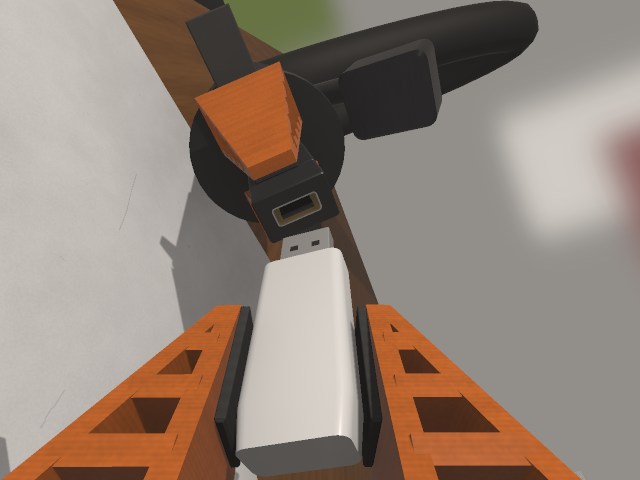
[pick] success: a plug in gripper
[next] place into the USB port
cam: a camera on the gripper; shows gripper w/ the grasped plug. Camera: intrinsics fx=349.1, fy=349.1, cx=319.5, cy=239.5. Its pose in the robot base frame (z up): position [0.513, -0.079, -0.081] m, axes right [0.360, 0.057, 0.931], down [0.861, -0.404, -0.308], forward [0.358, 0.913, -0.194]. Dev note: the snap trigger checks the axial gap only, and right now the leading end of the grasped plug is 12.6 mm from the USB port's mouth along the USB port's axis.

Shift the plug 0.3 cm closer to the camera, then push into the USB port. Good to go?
Not yet. Tilt the plug's rear end 13.9° right and 2.8° closer to the camera, pivoting on its leading end. Roll it 2.6° counterclockwise, as seen from its rear end. Then make that move, and guide it straight in.
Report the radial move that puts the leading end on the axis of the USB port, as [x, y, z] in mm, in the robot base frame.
[-2.8, -0.4, 0.4]
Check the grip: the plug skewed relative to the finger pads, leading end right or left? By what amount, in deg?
0.0°
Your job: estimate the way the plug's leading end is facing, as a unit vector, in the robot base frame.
[-0.21, 0.98, 0.02]
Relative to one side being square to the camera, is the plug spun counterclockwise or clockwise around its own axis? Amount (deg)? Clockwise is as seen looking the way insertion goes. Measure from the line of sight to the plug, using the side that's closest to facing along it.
20.0° counterclockwise
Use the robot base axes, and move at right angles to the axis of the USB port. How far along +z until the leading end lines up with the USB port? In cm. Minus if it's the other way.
0.0
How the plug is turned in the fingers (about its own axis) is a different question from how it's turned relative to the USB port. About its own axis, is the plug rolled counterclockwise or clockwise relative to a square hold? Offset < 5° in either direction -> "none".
Counterclockwise
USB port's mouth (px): (297, 209)
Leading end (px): (308, 239)
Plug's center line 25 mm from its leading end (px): (305, 314)
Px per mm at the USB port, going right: 3.6
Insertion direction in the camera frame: [-0.22, -0.47, 0.86]
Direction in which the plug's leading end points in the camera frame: [0.00, -0.58, 0.81]
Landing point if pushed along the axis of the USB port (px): (299, 218)
